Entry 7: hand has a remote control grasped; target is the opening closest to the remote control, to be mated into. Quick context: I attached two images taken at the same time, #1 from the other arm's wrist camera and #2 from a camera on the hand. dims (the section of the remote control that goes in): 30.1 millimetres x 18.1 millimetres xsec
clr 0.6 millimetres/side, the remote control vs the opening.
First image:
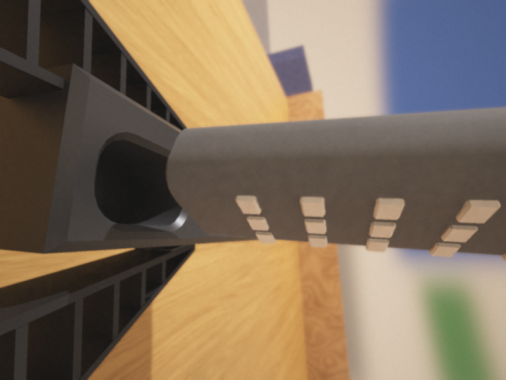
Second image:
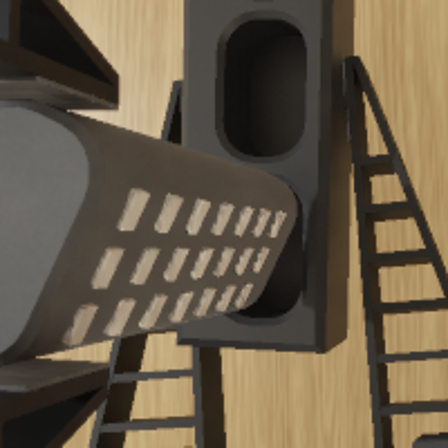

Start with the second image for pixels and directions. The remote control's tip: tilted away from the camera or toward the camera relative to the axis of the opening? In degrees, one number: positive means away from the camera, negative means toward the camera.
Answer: 1.2
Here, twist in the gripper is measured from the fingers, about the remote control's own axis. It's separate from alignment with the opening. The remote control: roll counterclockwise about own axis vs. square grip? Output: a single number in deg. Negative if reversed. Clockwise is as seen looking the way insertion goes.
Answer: -24.1
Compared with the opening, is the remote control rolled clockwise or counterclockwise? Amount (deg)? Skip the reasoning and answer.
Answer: 24.1 degrees clockwise
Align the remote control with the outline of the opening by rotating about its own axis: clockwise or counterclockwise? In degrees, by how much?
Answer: 24.1 degrees counterclockwise
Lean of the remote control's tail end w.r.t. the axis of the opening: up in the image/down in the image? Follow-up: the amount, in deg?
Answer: 1.8 degrees up
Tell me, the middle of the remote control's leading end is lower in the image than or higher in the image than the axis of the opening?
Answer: Higher
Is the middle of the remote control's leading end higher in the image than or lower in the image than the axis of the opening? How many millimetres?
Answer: 3 mm higher
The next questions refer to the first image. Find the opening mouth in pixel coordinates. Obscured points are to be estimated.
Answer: x=154, y=187
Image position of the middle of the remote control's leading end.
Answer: x=198, y=186
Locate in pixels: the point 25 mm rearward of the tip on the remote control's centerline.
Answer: x=299, y=186
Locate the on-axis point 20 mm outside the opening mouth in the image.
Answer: x=225, y=186
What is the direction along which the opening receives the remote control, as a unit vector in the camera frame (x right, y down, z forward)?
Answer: [-0.94, 0.01, 0.33]
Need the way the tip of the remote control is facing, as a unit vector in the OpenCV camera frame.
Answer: [-0.95, -0.01, 0.30]
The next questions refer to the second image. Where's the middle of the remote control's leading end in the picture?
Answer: x=242, y=239
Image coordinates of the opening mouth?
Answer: x=259, y=249
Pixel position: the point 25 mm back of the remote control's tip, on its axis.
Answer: x=205, y=238
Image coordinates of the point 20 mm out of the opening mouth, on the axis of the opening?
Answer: x=232, y=252
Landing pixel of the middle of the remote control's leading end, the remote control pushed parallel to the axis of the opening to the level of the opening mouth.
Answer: x=257, y=238
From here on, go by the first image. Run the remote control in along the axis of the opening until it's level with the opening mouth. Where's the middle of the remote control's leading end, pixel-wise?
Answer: x=160, y=186
